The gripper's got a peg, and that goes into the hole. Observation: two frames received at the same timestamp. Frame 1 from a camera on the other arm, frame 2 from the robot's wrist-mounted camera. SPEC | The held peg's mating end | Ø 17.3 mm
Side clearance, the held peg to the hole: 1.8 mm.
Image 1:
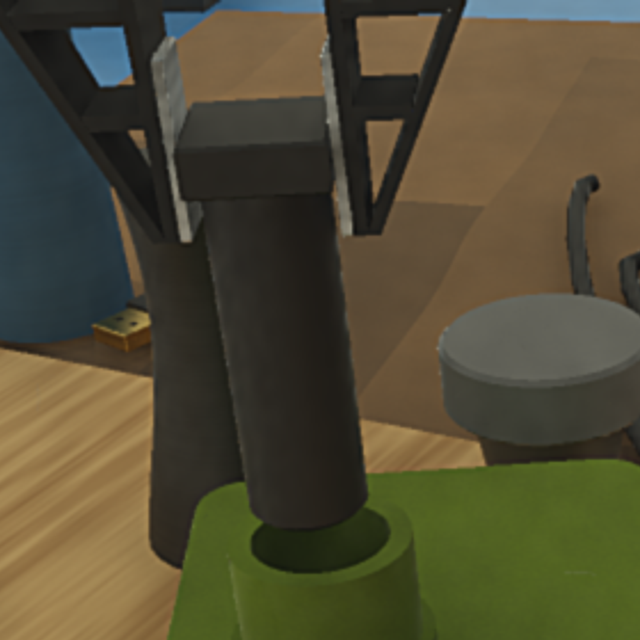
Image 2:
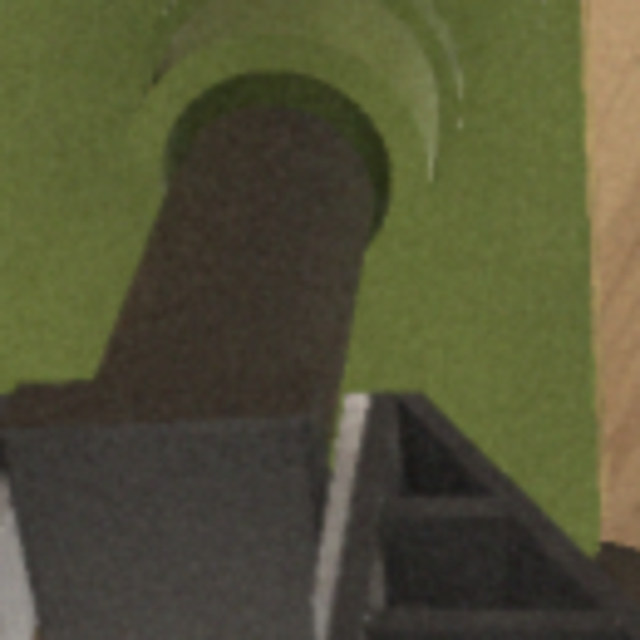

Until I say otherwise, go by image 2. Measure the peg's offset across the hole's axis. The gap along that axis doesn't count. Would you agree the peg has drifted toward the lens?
Yes
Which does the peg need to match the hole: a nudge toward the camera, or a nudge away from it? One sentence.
It needs a nudge away from the camera.
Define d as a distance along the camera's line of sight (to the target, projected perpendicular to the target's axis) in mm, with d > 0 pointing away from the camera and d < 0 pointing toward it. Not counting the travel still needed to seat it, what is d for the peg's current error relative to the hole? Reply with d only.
-1.5
